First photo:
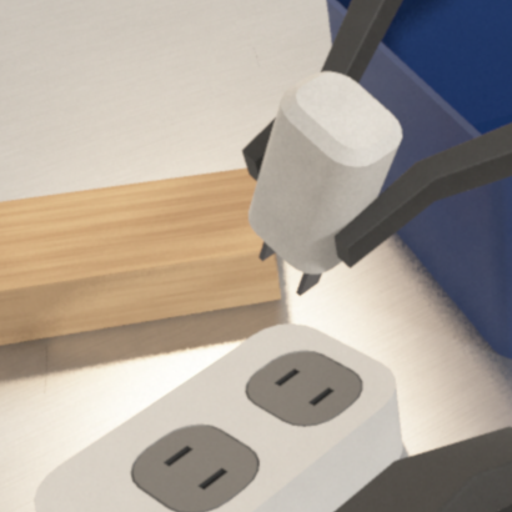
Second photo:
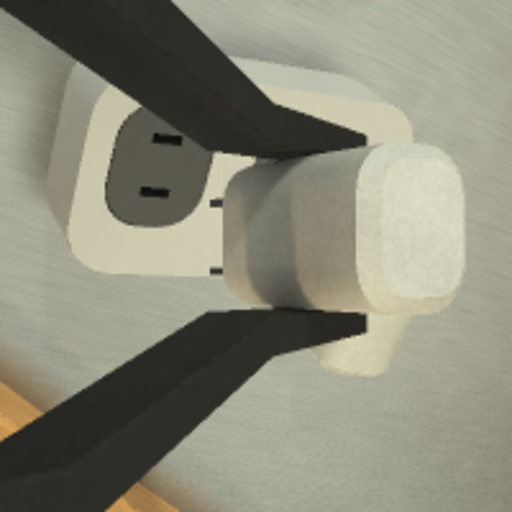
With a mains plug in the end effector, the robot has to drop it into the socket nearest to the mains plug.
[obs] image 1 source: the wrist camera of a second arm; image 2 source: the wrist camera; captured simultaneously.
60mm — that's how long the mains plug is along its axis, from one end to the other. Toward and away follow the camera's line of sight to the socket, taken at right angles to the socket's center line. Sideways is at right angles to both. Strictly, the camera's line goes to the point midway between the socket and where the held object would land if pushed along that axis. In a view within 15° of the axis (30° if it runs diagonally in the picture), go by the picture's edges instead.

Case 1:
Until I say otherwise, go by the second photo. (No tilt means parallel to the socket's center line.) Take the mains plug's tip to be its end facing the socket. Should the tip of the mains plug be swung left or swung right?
It should be swung right.

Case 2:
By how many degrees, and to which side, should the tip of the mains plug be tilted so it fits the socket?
21° to the right

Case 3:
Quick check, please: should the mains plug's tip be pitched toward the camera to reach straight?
Yes

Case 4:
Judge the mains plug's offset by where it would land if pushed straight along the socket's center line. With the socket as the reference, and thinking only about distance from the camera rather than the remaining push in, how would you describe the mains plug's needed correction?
Further from the camera

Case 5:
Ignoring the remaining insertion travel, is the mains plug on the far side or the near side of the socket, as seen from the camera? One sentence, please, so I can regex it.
It is on the near side.

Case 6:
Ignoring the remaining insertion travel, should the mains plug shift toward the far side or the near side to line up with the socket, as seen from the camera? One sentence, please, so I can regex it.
It should shift toward the far side.
